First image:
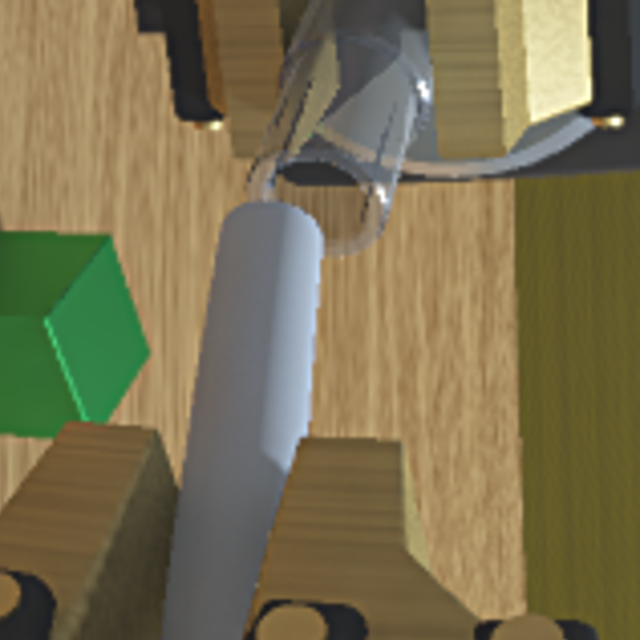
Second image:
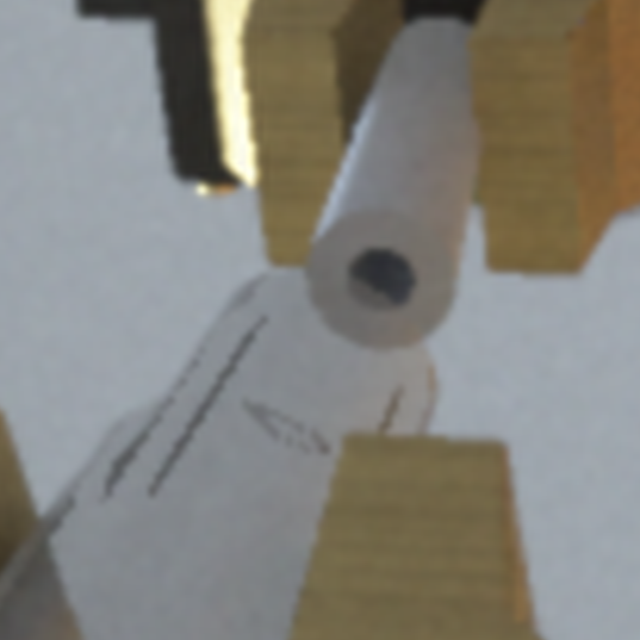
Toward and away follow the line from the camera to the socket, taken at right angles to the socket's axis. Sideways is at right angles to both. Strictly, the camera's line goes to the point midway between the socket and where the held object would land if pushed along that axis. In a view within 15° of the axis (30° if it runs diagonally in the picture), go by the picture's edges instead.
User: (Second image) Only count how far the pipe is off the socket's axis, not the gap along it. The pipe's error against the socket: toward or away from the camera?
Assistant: Toward

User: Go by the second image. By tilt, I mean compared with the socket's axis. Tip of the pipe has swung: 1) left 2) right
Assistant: 2

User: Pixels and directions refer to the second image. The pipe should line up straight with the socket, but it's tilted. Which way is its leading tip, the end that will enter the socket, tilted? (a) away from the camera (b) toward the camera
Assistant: b

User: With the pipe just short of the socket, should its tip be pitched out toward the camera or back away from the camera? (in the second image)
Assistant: Back away from the camera
